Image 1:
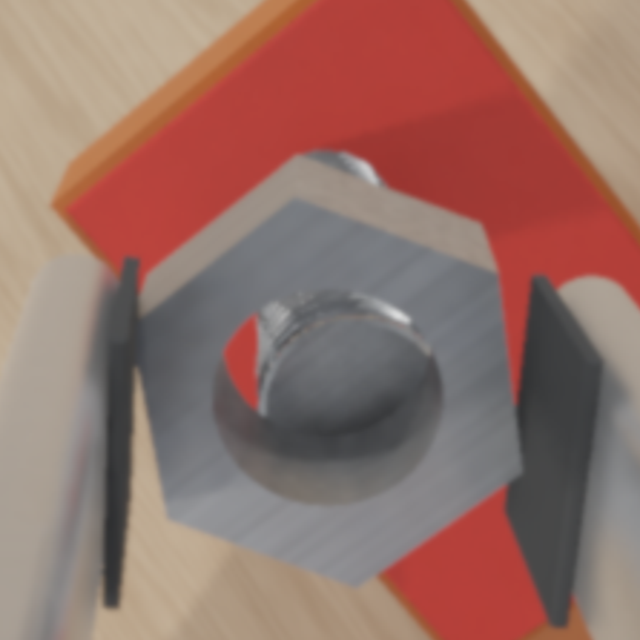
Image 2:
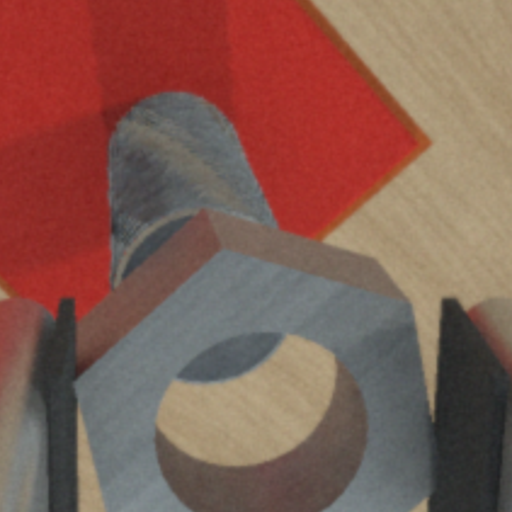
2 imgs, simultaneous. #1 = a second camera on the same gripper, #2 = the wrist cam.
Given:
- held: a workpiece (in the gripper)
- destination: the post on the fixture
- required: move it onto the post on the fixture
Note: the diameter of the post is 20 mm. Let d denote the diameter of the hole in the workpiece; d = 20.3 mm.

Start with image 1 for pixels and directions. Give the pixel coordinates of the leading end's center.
x=326, y=339
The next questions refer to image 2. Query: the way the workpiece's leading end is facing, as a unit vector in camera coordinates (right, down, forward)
[-0.06, -0.34, 0.94]
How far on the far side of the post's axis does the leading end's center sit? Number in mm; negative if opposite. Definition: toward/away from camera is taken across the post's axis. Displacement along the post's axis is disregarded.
8.5
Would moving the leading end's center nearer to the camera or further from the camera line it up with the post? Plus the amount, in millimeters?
8.5 mm nearer
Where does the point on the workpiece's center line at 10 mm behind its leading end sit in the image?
x=252, y=409
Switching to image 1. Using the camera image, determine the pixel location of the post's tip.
x=356, y=410
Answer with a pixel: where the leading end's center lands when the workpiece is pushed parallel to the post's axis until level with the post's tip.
x=325, y=333
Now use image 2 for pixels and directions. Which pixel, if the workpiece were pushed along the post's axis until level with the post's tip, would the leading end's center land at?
x=238, y=370
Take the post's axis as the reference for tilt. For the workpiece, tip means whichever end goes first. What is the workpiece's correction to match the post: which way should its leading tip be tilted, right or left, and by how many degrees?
Right, 2 degrees
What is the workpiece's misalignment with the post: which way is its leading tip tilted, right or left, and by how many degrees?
Left, 2 degrees
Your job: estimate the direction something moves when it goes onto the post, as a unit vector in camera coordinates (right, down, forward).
[-0.02, -0.34, 0.94]
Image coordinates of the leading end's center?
x=239, y=376
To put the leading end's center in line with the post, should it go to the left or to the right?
Left
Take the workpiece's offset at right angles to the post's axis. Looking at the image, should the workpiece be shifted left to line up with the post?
Yes
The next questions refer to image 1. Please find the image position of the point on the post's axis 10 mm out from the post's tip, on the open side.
x=362, y=448
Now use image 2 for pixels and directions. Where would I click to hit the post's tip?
x=205, y=299
